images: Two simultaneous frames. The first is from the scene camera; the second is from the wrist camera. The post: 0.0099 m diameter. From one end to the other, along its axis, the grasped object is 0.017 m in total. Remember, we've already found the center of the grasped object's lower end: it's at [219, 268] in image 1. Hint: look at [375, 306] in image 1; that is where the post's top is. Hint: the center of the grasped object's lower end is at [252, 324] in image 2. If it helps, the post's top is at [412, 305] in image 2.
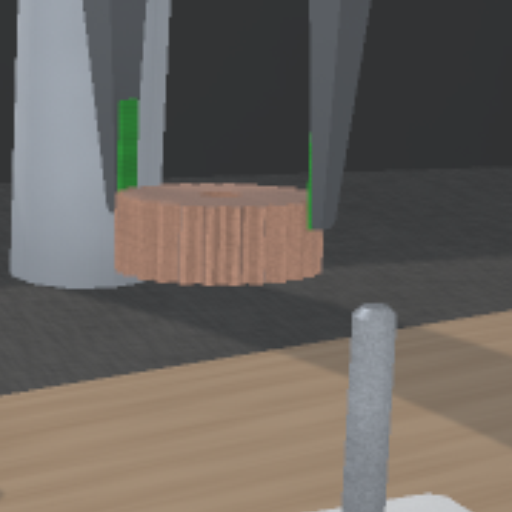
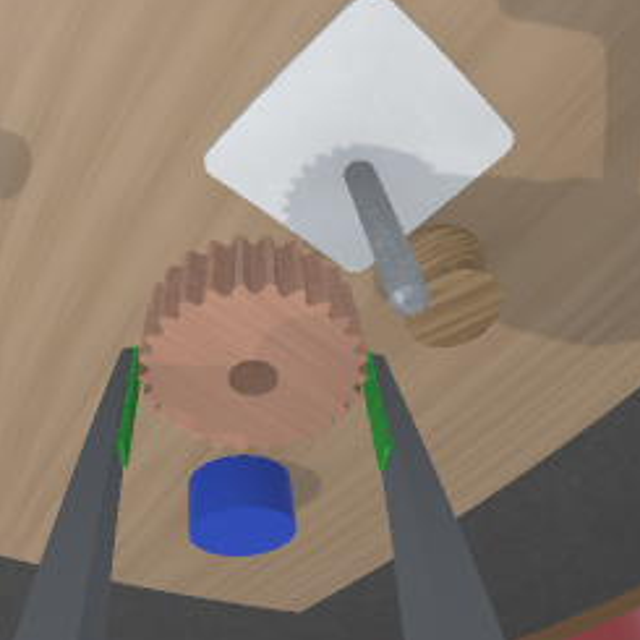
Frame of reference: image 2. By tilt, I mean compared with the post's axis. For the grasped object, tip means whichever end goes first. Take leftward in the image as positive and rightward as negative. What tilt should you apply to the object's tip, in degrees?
1.8°
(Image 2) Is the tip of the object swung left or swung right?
It's swung right.
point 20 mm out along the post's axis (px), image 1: [380, 219]
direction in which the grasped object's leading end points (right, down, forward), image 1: [-0.04, 1.00, 0.07]
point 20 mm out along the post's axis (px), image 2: [435, 368]
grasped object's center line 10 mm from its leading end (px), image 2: [252, 354]
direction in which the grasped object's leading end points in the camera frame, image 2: [-0.01, -0.71, 0.71]
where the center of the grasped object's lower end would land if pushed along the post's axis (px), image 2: [250, 313]
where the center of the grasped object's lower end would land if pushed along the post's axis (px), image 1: [218, 284]
